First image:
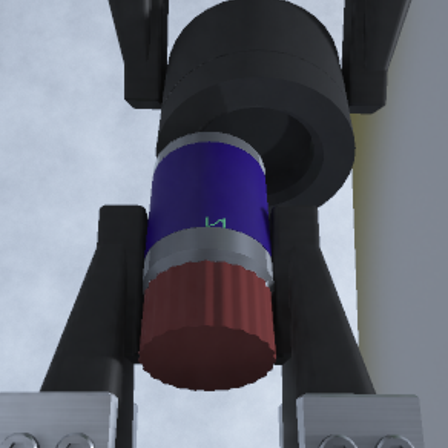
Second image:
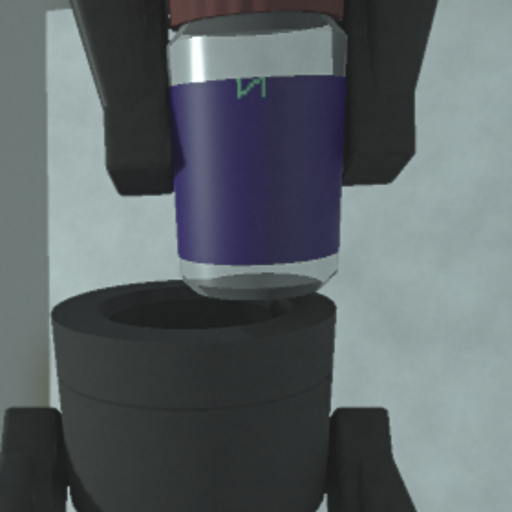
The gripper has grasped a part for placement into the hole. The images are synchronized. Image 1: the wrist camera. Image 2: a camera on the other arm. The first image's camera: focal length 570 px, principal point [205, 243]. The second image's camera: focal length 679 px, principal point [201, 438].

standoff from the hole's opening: 0.0028 m
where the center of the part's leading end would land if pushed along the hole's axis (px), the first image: [209, 159]
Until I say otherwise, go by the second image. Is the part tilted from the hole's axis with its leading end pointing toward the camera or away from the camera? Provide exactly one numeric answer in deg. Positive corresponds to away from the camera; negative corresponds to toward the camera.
1
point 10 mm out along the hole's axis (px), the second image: [192, 236]
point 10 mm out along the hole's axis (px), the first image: [255, 195]
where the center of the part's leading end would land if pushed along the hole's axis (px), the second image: [257, 304]
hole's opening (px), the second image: [193, 304]
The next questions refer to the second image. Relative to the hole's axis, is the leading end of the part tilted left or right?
right
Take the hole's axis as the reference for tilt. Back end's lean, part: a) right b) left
b
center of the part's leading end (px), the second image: [258, 285]
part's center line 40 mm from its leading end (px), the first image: [207, 332]
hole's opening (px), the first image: [254, 161]
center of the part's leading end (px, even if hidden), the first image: [209, 168]
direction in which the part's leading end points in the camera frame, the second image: [0.05, 0.91, 0.41]
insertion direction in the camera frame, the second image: [0.02, 0.92, 0.40]
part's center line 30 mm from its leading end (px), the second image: [255, 54]
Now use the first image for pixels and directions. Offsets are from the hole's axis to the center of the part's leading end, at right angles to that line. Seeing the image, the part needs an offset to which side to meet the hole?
The right
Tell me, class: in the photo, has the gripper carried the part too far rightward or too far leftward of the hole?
It has carried it too far leftward.
